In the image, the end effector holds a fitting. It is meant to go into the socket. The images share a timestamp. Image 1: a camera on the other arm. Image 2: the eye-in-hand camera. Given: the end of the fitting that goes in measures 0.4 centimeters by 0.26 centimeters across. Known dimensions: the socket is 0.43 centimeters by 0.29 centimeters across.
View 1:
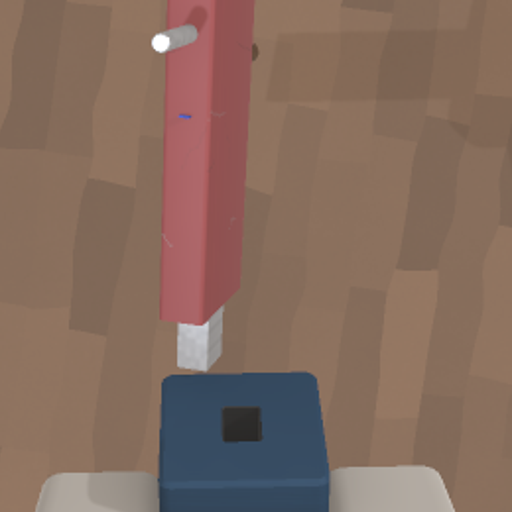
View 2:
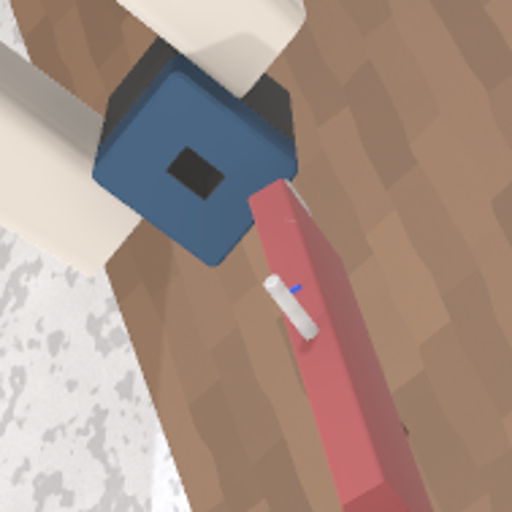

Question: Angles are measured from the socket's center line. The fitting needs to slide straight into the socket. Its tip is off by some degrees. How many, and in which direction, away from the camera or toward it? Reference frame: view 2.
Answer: 11 degrees, toward the camera.

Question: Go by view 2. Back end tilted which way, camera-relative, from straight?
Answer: Away from the camera.

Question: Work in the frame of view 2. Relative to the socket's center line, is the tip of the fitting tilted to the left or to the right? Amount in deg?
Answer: left, 8°

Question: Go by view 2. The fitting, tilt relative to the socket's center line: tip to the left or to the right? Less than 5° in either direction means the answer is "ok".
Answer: left

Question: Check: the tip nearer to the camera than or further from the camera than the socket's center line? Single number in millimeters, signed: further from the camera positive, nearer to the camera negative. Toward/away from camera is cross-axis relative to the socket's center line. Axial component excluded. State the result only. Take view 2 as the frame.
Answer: 2.3

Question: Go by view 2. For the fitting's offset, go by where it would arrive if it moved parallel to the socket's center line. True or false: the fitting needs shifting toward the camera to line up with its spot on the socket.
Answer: True

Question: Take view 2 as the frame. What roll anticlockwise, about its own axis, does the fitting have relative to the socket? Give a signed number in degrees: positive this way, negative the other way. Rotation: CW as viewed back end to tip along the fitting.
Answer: -18

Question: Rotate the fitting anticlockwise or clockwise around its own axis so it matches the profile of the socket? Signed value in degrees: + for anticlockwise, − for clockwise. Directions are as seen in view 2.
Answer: 18
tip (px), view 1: (199, 361)
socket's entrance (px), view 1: (241, 423)
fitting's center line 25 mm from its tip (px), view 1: (210, 58)
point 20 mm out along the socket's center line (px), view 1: (240, 198)
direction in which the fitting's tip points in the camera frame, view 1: [-0.04, 0.92, 0.38]
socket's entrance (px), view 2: (195, 173)
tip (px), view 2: (286, 201)
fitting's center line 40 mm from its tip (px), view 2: (379, 478)
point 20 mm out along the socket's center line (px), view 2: (191, 254)
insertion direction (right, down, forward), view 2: [-0.12, -0.48, 0.87]
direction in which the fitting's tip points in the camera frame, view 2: [-0.25, -0.63, 0.73]
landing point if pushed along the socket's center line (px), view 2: (285, 198)
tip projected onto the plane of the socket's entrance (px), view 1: (199, 367)

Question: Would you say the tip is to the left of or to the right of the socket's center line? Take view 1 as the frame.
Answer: left

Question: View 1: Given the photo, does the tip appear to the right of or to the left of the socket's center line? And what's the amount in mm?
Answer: left, 3.4 mm
